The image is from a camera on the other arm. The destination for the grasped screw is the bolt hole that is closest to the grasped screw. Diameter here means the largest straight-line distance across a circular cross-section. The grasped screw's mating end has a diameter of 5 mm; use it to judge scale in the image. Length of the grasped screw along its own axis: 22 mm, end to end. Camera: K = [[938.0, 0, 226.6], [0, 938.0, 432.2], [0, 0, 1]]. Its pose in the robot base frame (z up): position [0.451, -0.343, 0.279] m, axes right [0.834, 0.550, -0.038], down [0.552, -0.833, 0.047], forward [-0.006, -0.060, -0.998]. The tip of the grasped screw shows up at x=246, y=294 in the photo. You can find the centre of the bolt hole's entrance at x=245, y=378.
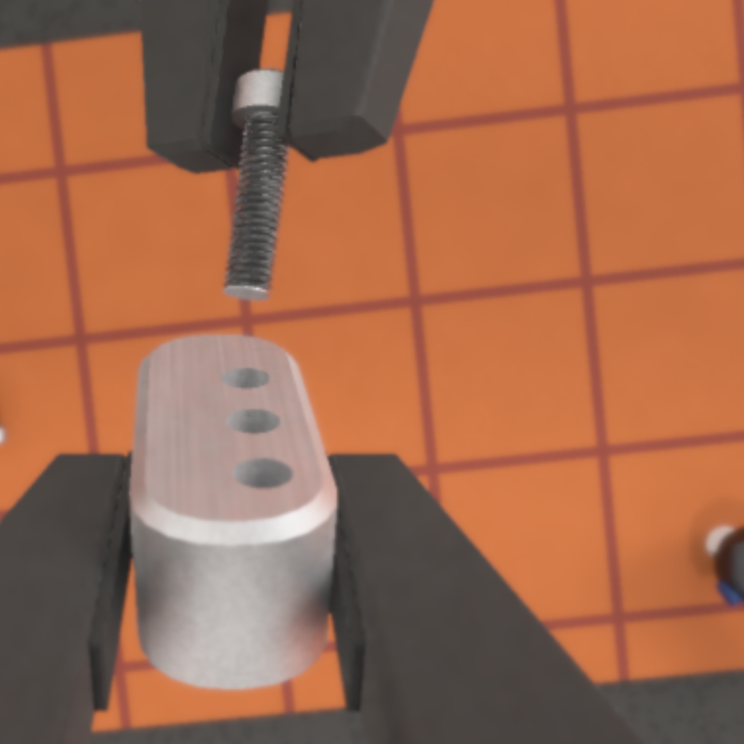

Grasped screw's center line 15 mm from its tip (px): x=265, y=150
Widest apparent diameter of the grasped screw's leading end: 48 px
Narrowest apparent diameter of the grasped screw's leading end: 11 px
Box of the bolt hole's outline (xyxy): [220, 368, 270, 388]
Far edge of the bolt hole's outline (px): x=245, y=368
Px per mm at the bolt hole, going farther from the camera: 3.9
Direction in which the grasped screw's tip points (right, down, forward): [-0.13, 0.99, -0.08]
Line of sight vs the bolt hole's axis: 66 degrees
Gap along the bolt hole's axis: 9.1 mm
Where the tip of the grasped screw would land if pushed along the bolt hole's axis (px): x=245, y=378
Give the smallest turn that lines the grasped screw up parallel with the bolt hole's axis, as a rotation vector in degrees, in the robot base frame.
[29, 15, 6]
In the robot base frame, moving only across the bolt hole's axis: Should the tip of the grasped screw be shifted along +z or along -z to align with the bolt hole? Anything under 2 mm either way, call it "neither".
neither
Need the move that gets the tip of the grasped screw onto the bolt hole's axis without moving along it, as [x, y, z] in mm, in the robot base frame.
[0.0, 0.0, 0.0]
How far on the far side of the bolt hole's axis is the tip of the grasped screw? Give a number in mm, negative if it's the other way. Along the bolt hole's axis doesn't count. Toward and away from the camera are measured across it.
0.0
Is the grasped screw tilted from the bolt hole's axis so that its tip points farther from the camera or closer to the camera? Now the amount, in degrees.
32 degrees closer
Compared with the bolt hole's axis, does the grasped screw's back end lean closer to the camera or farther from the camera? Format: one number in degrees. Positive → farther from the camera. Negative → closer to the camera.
32
